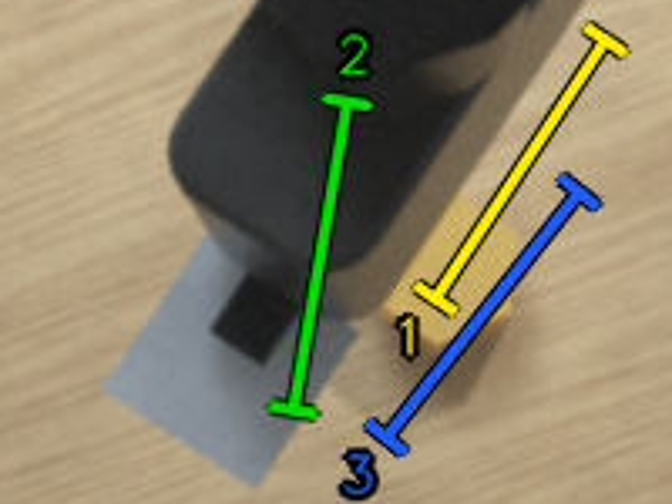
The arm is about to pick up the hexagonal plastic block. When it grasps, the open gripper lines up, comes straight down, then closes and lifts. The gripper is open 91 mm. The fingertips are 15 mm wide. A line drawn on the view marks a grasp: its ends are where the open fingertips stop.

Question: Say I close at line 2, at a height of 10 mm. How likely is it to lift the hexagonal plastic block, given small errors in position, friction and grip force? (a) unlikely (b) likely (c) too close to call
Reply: a
